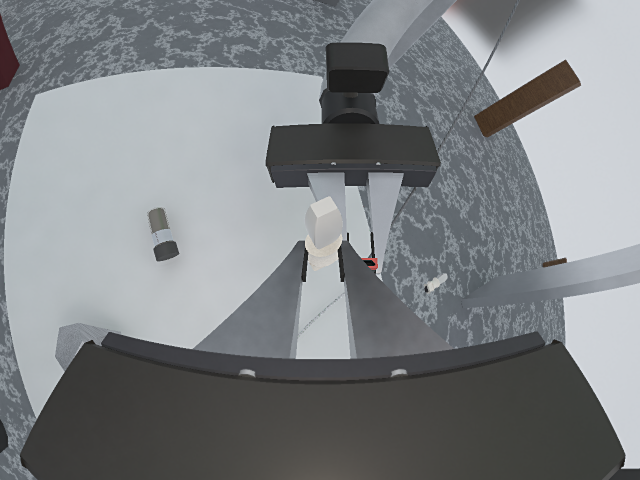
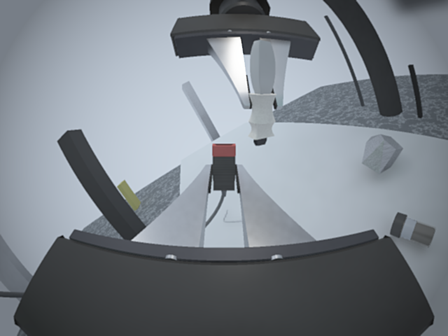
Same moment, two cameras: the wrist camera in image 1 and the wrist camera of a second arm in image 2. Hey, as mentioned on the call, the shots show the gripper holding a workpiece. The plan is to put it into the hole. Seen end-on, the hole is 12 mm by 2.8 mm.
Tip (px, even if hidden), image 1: (323, 261)
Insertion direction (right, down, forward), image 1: [0.04, 0.29, 0.96]

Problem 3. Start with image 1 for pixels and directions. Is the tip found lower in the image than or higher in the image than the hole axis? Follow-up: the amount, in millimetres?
Higher, 1.3 mm

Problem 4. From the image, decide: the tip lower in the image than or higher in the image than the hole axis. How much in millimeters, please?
Higher, 1.3 mm

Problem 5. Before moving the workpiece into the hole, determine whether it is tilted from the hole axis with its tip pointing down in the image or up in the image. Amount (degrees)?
Down, 5 degrees

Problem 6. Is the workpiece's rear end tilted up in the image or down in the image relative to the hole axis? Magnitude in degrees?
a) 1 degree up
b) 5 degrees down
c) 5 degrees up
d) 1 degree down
c
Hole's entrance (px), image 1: (364, 263)
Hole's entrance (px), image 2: (223, 144)
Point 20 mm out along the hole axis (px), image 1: (369, 255)
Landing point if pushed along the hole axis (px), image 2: (261, 145)
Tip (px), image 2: (261, 144)
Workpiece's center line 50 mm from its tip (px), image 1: (323, 225)

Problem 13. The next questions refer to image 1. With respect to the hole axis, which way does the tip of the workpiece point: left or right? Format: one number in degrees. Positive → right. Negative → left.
-2

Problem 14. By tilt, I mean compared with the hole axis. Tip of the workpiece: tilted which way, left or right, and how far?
2° to the left

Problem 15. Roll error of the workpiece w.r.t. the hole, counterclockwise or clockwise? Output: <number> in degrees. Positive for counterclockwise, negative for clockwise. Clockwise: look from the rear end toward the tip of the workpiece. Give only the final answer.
28

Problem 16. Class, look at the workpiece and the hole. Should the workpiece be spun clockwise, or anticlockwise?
clockwise
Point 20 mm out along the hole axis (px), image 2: (223, 114)
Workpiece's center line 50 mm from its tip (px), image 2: (262, 67)
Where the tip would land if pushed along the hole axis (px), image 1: (323, 261)
